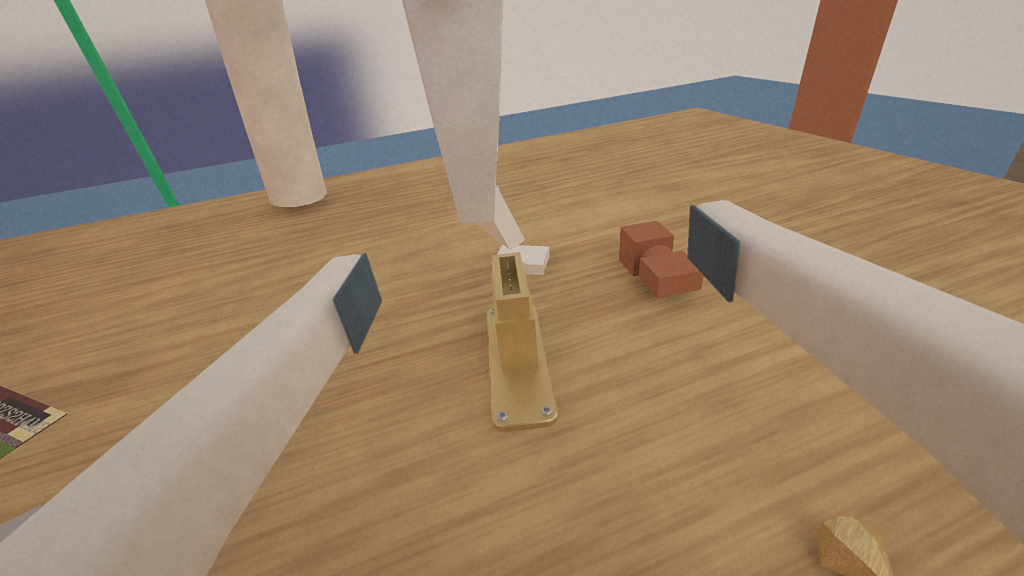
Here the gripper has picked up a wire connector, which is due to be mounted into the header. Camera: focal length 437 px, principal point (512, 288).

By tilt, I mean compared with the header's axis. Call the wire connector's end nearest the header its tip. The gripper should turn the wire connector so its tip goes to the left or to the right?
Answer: So the tip goes to the left.
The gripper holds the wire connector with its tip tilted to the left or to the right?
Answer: The tip is tilted to the right.
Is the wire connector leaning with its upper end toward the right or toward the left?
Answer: Its upper end is leaning toward the left.
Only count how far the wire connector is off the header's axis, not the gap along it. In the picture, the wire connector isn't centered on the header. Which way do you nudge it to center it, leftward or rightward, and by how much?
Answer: Rightward, 1.8 mm
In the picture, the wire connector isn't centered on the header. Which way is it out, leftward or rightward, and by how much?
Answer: Leftward, 1.8 mm
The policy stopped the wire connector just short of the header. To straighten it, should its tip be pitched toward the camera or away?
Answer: Its tip should be pitched toward the camera.
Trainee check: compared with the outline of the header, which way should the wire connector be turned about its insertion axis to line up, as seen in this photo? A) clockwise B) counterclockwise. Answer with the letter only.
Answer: A
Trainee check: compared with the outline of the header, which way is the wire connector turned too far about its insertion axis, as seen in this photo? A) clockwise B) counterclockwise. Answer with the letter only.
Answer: B
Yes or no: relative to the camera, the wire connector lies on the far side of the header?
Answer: No
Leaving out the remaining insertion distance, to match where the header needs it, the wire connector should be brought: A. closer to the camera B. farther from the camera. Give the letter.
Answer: B
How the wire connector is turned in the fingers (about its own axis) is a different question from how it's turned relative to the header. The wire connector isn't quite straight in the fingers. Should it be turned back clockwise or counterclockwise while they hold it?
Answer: It should be turned back clockwise, 22 degrees.
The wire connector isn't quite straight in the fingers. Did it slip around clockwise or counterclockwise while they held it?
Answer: It slipped around counterclockwise, 22 degrees.
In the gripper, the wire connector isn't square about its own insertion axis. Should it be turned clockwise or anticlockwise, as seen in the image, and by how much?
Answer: clockwise, 22°
